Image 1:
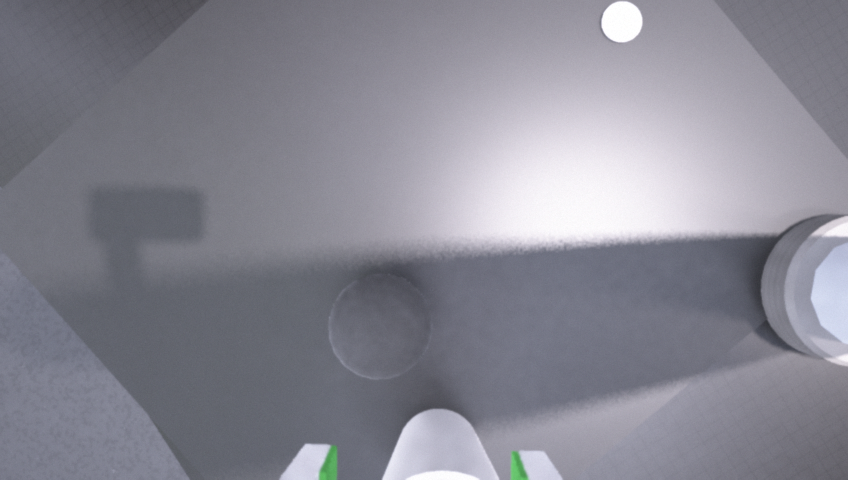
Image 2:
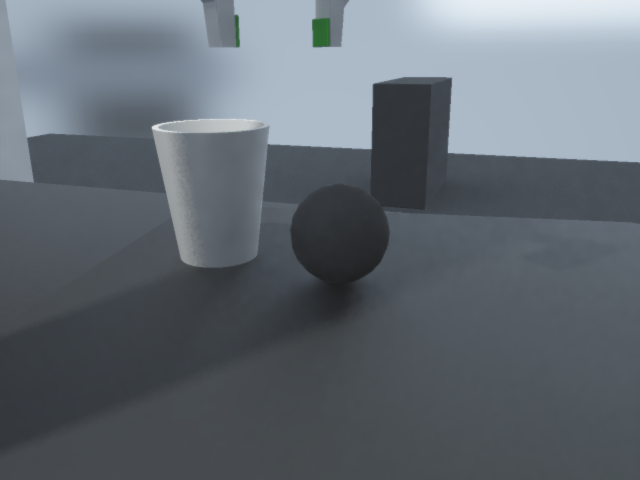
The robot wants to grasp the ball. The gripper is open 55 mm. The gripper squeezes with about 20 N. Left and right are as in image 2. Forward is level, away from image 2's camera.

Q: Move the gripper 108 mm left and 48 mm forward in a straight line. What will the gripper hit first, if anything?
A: Nothing
